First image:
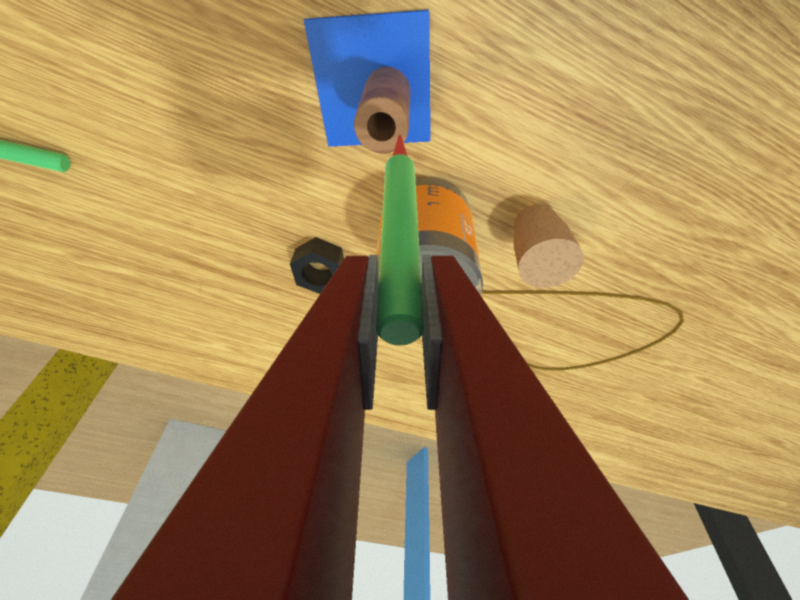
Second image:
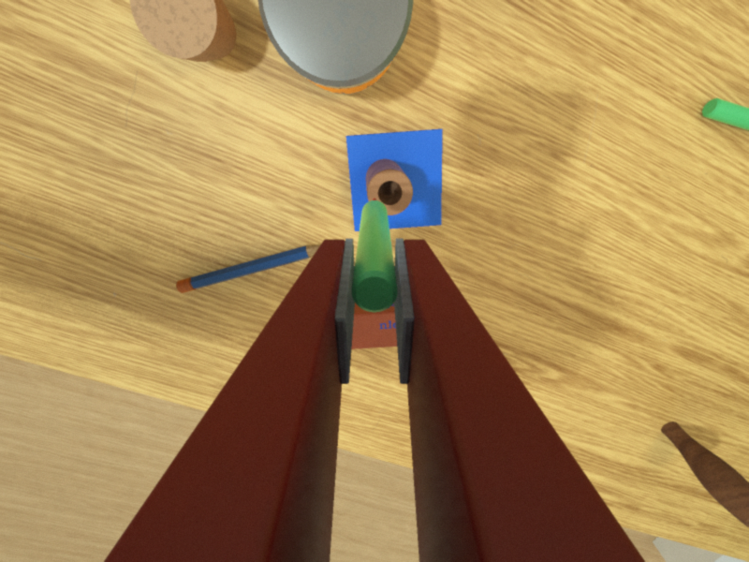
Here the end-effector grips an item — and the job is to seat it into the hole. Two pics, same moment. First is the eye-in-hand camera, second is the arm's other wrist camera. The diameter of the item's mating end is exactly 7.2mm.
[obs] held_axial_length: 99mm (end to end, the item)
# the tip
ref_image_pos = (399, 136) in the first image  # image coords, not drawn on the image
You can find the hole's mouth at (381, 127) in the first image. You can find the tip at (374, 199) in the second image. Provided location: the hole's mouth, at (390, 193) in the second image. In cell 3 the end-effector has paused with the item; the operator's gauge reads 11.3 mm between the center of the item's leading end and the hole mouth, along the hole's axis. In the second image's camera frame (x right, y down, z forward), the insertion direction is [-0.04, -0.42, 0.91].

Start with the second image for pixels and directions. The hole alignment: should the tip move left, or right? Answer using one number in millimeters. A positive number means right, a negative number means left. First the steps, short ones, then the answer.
Tip at (374, 199), hole at (390, 193)
Gap along the axis ≈ 11.3 mm
Pushed straight in, it lands at (373, 194)
Its miss has a component of 16.4 px left
Scale that way ≈ 2.03 px/mm
Offset = 16.4 / 2.03 = 8.1 mm
Answer: +8.1
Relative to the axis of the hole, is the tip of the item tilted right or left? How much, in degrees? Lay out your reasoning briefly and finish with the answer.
Tip at (374, 199)
50 mm back along its center line: (374, 229)
If it were straight, that would be at (379, 231)
The difference has a component of 5.4 px left
At about 2.95 px/mm, that's 5.4 / 2.95 = 1.8 mm
Its rear end leans asin(1.8 / 50) = 2° that way, so its tip points right
Answer: right, 2°
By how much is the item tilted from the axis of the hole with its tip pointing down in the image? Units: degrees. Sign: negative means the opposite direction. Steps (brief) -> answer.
Tip at (374, 199)
50 mm back along its center line: (374, 229)
If it were straight, that would be at (379, 231)
The difference has a component of 1.6 px up in the image
At about 2.86 px/mm, that's 1.6 / 2.86 = 0.6 mm
Its rear end leans asin(0.6 / 50) = 1° that way, so its tip points down in the image
Answer: +1
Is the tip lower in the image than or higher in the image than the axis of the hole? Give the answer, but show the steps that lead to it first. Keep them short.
Tip at (374, 199), hole at (390, 193)
Gap along the axis ≈ 11.3 mm
Pushed straight in, it lands at (373, 194)
Its miss has a component of 1.4 px down in the image
Scale that way ≈ 2.05 px/mm
Offset = 1.4 / 2.05 = 0.7 mm
Answer: lower
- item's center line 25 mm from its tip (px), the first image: (399, 167)
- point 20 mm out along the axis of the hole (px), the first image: (377, 147)
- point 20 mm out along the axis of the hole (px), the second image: (393, 202)
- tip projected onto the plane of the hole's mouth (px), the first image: (401, 125)
